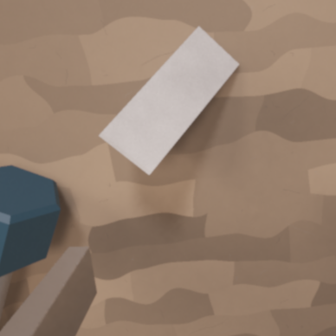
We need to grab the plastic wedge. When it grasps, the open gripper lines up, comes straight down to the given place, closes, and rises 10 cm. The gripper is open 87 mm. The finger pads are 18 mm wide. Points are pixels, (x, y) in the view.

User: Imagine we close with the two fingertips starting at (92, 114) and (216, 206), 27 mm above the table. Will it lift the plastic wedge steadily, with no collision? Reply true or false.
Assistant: true
